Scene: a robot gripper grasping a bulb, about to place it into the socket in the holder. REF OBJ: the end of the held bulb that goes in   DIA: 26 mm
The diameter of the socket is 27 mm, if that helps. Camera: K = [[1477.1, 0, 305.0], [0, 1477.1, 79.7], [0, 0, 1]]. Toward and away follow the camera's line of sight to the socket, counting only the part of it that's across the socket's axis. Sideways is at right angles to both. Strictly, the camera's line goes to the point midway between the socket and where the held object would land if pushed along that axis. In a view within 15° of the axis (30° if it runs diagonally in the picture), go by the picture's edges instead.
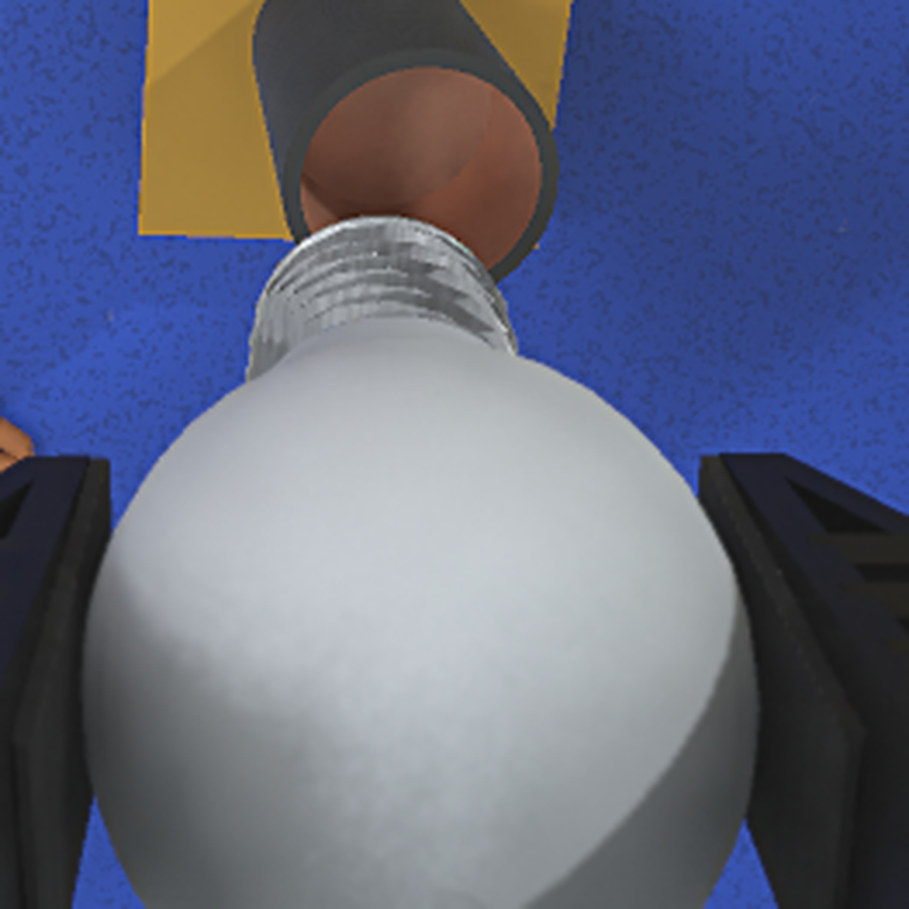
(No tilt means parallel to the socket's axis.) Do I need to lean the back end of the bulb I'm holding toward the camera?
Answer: No.
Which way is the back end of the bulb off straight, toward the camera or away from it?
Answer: Toward the camera, by 5°.
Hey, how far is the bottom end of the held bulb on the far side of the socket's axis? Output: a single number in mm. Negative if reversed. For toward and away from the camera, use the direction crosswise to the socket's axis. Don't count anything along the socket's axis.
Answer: +5.5
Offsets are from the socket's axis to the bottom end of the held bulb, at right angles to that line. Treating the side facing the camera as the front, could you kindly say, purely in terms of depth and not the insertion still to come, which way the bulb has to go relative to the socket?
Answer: Toward the front
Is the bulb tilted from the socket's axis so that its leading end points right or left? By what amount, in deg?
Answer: right, 4 degrees
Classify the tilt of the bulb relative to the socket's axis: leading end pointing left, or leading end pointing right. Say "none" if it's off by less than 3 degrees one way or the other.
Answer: right
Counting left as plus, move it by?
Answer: -9.7 mm
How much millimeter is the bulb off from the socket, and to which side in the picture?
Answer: 9.7 mm to the left
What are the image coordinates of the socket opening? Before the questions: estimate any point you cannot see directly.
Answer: [421, 183]
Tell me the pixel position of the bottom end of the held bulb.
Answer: [379, 329]
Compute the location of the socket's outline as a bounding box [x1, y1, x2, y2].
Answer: [300, 67, 540, 293]
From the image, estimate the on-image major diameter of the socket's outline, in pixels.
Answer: 243 px
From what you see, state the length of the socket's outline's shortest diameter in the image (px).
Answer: 221 px
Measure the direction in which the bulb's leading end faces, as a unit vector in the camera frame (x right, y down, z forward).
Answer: [0.01, -0.25, 0.97]
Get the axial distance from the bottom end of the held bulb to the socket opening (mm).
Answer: 17.6 mm
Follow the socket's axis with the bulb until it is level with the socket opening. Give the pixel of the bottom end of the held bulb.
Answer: [356, 256]
